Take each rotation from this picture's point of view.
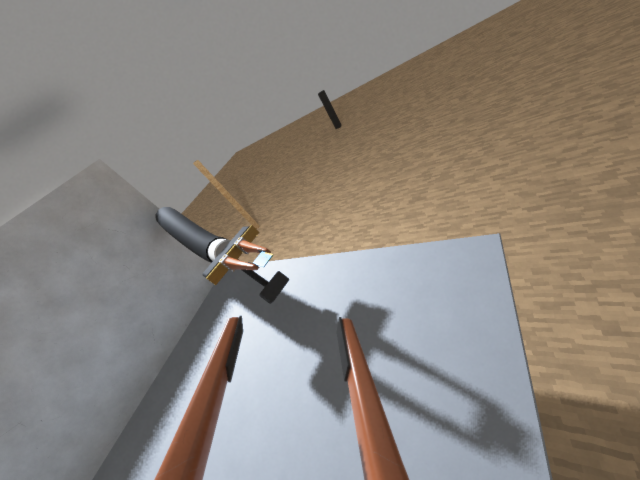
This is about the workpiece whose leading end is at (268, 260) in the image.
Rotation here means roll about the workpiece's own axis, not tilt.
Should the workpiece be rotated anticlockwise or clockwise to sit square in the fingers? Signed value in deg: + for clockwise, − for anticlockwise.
0.0
